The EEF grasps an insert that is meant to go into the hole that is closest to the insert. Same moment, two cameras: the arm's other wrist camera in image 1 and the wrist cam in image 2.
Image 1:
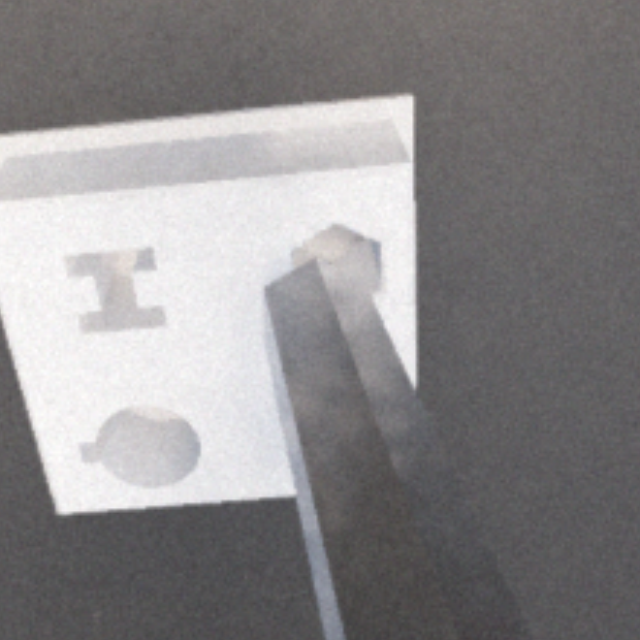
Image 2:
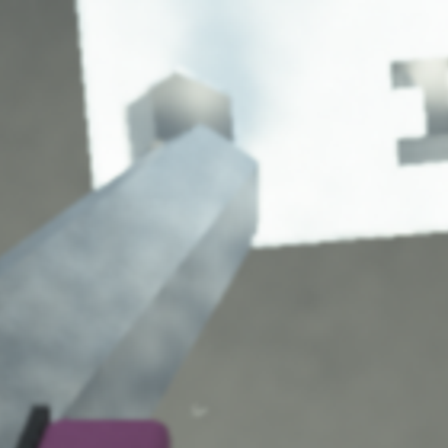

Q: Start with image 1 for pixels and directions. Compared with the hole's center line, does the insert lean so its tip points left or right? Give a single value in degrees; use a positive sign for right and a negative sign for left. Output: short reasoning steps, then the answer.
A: Tip at (313, 310)
50 mm back along its center line: (362, 459)
If it were straight, that would be at (330, 462)
The difference has a component of 32.4 px right
At about 6.33 px/mm, that's 32.4 / 6.33 = 5.1 mm
Its rear end leans asin(5.1 / 50) = 6° that way, so its tip points left
Final answer: -6
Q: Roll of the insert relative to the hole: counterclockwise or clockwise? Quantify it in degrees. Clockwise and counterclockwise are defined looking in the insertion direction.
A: clockwise, 6°
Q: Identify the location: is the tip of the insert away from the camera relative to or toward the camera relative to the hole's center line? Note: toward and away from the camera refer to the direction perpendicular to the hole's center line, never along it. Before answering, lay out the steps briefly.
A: Image 1: tip at (313, 310), hole at (337, 272)
Image 2: tip at (200, 193), hole at (180, 131)
Let g be the gap along the axis, d the offset away from image 1's camera, and s the offset to the right in image 1
s ≈ -6.6 mm
In image 1 it looks 7.0 mm out along the axis: 0.45 g + 0.89 d + 0.03 s = 7.0
In image 2 it looks 6.0 mm out along the axis: 0.21 g - 0.66 d + 0.72 s = 6.0
Solving: g = 29.6 mm, d = -6.9 mm
Final answer: toward
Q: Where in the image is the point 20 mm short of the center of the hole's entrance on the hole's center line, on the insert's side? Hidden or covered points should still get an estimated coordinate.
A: (344, 312)
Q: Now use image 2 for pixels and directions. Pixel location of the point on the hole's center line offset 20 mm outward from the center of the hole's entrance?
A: (165, 150)
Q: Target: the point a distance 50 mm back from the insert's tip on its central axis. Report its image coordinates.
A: (111, 288)
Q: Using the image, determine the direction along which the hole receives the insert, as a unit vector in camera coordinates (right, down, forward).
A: [-0.01, -0.03, 1.00]
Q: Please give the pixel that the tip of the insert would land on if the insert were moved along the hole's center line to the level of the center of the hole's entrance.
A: (217, 160)
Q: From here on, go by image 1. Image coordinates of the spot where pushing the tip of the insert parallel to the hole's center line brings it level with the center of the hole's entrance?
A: (306, 250)
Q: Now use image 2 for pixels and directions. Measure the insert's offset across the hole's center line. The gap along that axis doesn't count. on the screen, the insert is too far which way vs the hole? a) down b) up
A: a
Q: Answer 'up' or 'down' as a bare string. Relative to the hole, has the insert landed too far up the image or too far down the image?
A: down
